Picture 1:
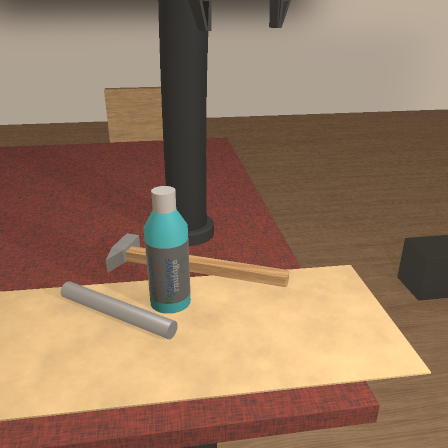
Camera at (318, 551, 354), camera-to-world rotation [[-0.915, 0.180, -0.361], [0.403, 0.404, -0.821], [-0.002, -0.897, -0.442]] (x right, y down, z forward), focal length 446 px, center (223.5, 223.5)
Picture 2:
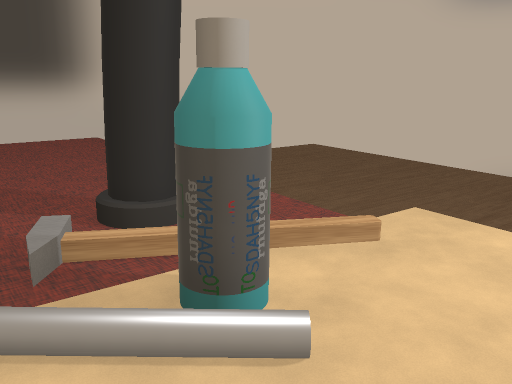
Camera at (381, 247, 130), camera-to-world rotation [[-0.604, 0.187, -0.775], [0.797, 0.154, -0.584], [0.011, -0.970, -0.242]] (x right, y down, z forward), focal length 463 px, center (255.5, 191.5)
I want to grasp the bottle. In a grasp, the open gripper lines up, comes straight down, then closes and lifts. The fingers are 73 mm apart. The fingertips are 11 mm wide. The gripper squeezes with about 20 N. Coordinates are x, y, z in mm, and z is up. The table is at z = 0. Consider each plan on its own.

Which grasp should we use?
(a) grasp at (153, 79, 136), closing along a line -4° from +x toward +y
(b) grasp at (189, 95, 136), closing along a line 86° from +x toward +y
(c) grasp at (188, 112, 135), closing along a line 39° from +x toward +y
(b)

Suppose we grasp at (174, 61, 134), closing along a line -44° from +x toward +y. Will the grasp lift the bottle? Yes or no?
No

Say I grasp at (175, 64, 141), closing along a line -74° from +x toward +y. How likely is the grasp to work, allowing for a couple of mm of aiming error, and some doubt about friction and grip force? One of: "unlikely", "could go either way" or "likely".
unlikely

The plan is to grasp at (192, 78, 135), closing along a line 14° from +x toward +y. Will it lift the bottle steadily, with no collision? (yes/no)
yes

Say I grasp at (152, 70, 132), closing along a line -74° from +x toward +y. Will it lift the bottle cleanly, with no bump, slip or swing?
No

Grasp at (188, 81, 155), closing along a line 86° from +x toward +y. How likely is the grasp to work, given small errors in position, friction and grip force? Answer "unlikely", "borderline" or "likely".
likely
